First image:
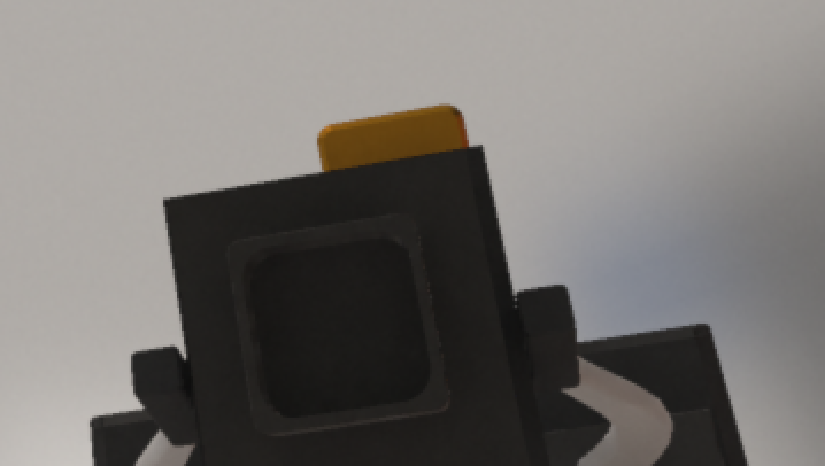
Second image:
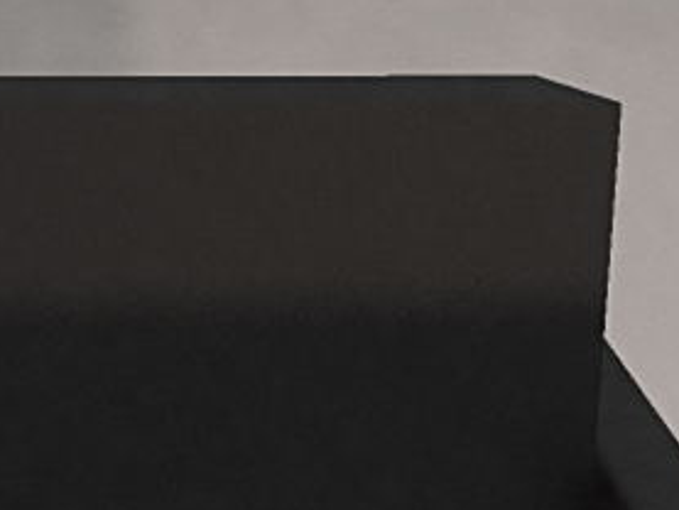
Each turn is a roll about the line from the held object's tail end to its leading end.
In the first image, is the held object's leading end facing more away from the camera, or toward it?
toward
